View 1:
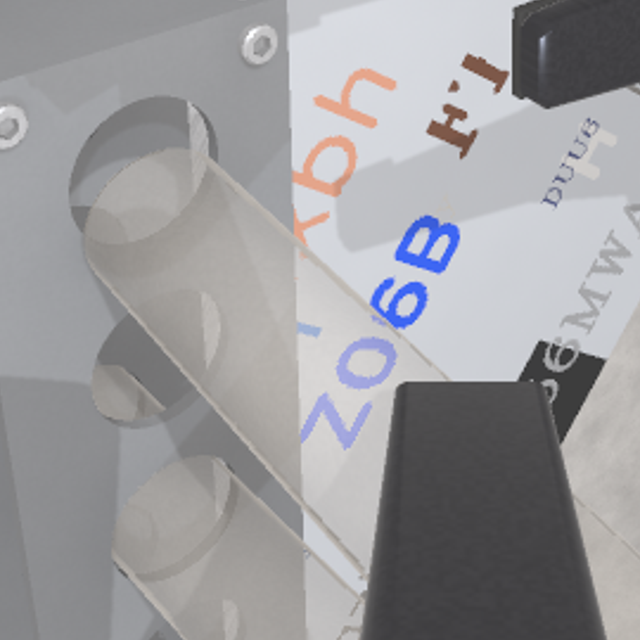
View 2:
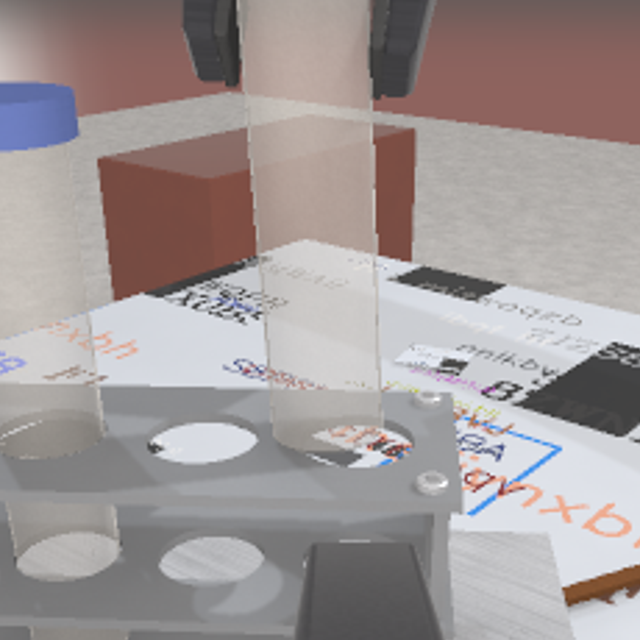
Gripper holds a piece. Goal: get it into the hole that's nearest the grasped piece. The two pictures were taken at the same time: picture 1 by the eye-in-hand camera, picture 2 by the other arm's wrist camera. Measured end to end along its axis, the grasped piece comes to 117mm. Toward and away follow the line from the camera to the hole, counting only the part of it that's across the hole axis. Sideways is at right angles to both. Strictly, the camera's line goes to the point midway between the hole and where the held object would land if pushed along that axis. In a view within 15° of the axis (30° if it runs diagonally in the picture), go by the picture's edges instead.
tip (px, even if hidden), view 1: [154, 216]
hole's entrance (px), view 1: [146, 175]
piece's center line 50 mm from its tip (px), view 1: [363, 429]
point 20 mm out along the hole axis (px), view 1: [228, 239]
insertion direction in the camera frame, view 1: [-0.64, -0.40, 0.65]
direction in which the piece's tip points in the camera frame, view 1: [-0.60, -0.46, 0.66]
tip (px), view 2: [327, 433]
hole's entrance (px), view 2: [357, 440]
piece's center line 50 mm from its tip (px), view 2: [312, 173]
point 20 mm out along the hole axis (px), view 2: [358, 346]
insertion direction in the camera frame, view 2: [0.00, 0.87, 0.50]
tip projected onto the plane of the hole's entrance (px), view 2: [327, 439]
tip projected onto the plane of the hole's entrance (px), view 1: [149, 212]

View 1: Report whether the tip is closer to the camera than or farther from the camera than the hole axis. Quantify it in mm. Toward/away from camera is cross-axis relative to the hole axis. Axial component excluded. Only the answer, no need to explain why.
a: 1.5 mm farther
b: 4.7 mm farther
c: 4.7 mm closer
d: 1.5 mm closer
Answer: b

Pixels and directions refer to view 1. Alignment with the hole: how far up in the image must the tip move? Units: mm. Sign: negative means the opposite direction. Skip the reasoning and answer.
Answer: 3.6

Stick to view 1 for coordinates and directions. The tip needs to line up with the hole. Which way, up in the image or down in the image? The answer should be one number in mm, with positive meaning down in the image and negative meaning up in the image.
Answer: -3.6

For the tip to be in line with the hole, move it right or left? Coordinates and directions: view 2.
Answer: right

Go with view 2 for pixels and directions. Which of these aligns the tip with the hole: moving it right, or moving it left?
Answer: right

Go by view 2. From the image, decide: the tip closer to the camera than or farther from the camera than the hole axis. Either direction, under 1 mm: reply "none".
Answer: none
